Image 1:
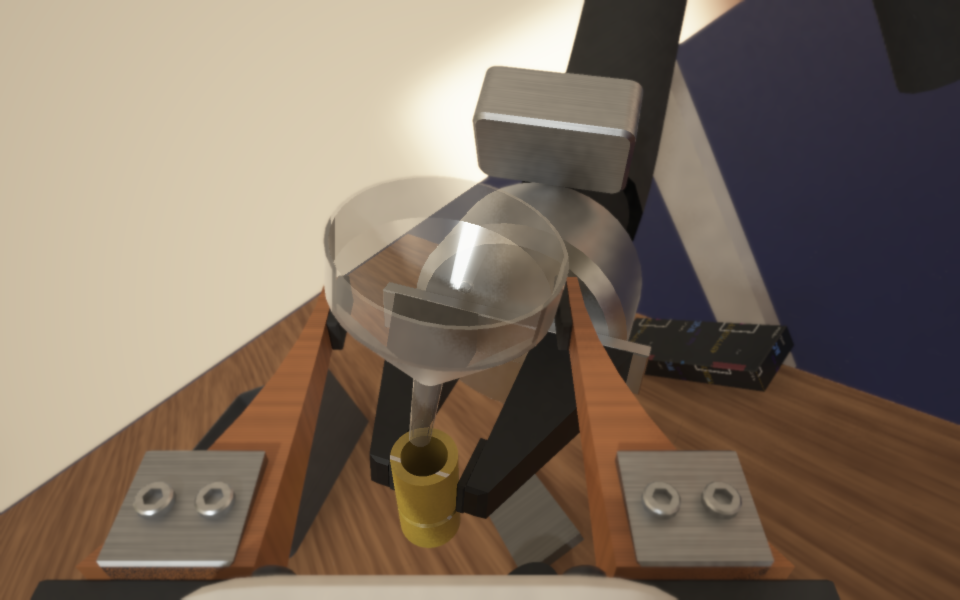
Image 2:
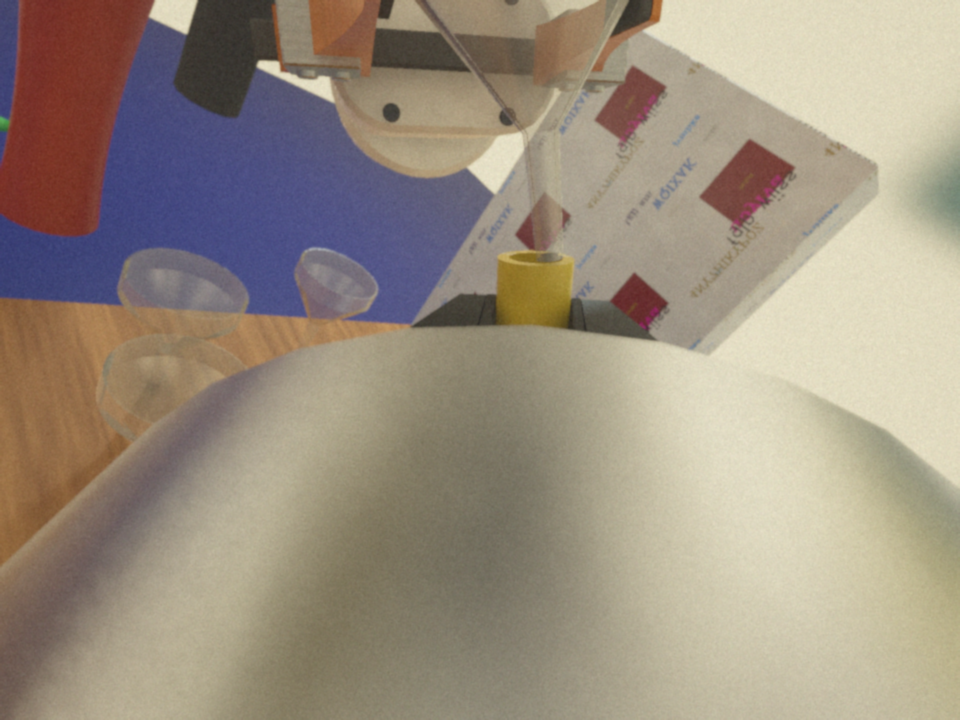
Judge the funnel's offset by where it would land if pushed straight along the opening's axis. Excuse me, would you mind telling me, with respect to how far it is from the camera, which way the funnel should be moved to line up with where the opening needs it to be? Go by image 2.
Farther from the camera
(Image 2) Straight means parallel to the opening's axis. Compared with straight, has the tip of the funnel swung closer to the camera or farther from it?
farther
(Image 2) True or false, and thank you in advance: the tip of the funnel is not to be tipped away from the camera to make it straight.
True
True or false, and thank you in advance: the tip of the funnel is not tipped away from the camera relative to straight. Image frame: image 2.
False
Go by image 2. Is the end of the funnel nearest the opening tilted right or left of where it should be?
right
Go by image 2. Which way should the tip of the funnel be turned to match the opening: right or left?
Left
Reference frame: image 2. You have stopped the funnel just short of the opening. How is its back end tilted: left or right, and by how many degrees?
Left, 8°
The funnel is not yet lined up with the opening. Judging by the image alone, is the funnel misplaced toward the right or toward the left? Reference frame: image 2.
Toward the right
